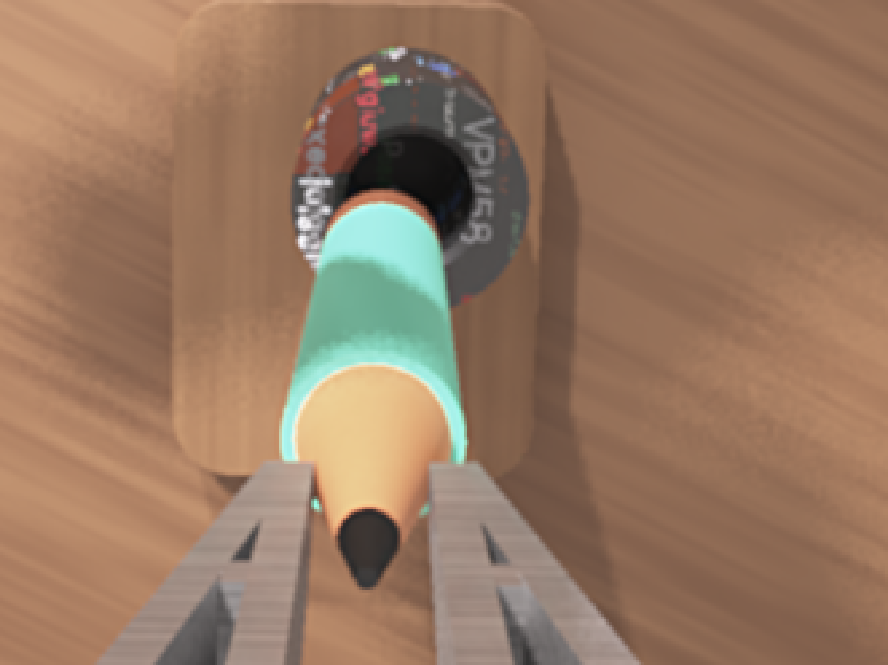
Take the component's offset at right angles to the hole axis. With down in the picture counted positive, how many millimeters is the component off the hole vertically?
4.3 mm

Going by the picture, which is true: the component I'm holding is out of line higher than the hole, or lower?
lower

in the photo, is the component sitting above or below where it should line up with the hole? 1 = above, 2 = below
2

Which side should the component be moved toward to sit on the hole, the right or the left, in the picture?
right

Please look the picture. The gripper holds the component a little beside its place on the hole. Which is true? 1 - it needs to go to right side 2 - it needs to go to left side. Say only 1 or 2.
1

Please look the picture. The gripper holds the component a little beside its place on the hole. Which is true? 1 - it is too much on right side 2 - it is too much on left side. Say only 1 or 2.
2
